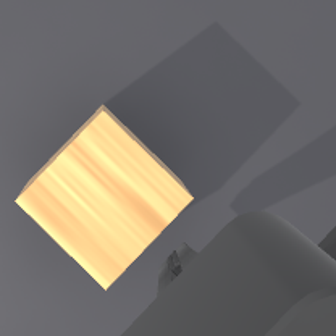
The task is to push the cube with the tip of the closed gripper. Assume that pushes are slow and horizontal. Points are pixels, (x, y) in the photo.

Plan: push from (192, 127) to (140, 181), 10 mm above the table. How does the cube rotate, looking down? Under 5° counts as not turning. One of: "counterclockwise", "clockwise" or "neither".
clockwise
